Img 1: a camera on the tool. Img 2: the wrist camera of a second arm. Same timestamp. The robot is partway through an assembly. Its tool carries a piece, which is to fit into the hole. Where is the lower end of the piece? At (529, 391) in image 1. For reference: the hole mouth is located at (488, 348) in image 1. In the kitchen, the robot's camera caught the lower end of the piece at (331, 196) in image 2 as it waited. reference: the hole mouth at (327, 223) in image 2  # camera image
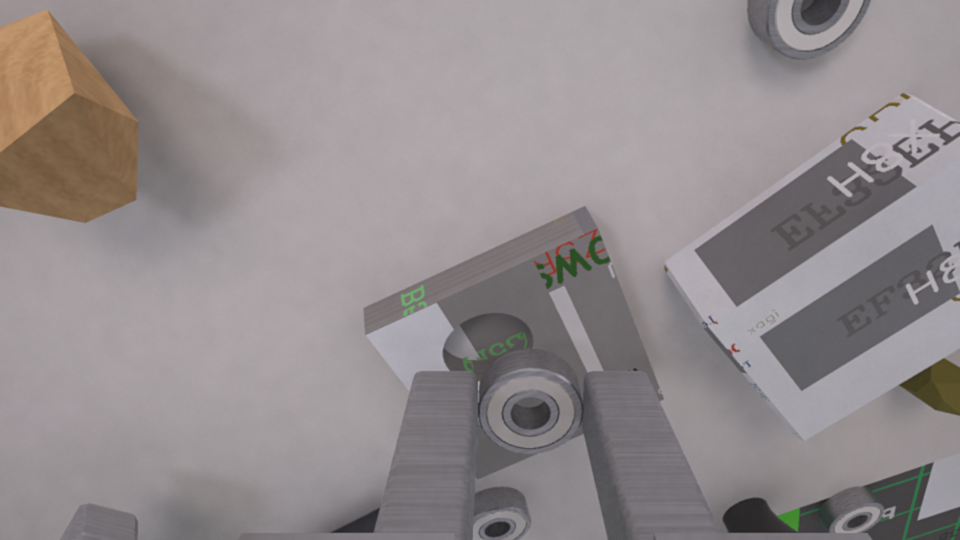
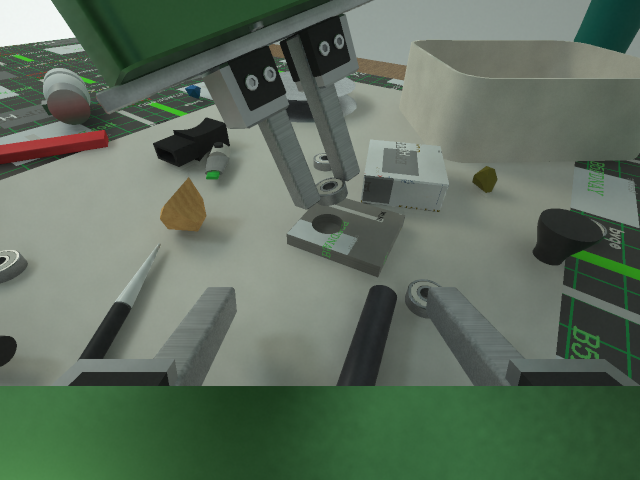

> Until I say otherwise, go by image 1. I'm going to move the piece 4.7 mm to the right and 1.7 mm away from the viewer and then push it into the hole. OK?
No. That move goes the wrong way. Tilt the piece's back end 8° to the right and 14° away from the viewer, pivoting on its leading end. Move the piece 4.7 mm to the left and 1.7 mm away from the viewer. Then slide it straight in.
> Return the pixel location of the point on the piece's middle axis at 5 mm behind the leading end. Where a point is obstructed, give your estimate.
(530, 409)
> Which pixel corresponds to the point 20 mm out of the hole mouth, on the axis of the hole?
(511, 430)
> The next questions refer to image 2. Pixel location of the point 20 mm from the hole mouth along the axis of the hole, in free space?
(329, 192)
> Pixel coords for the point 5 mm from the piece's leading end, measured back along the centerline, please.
(329, 187)
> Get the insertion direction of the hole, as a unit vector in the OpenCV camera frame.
[-0.01, 0.74, 0.67]
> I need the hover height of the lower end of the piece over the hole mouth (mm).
14.6
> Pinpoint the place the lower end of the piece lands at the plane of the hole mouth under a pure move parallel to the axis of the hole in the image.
(330, 218)
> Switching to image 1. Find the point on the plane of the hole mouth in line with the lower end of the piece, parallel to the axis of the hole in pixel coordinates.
(510, 335)
